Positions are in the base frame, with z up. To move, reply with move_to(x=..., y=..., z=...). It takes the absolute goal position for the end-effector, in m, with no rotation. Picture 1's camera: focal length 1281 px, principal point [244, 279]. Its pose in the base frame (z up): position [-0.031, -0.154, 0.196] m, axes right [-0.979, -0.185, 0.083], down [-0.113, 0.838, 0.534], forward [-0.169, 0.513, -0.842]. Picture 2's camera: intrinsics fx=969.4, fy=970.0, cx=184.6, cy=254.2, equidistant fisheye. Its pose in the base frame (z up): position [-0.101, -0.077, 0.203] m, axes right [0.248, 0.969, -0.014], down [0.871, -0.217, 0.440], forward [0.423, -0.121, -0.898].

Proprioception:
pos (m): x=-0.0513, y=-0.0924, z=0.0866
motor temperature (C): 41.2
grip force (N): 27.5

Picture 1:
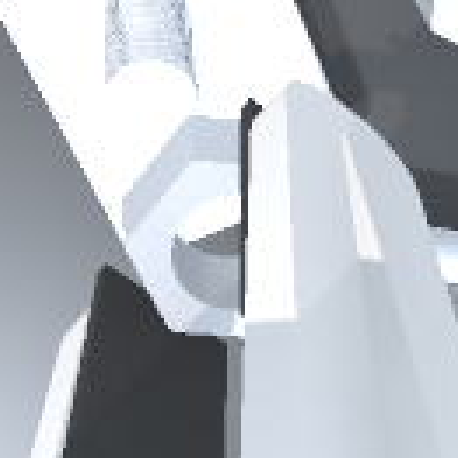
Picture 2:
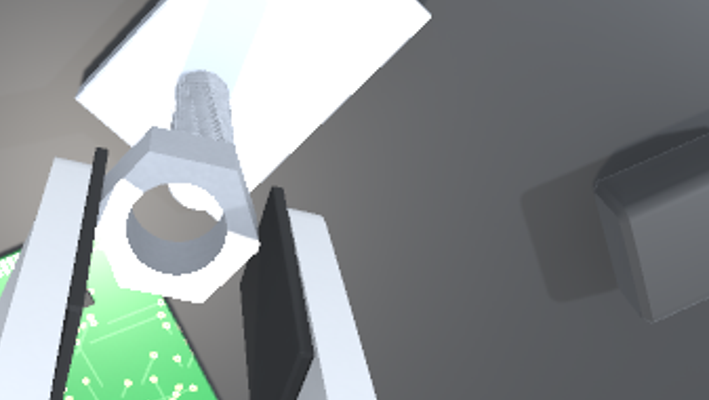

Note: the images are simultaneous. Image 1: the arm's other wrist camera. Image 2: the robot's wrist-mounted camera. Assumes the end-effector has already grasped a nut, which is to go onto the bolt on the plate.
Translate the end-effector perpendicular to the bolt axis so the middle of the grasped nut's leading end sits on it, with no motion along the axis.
move_to(x=-0.0438, y=-0.0908, z=0.0866)
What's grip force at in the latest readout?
27.5 N
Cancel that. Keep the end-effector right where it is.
move_to(x=-0.0513, y=-0.0924, z=0.0866)
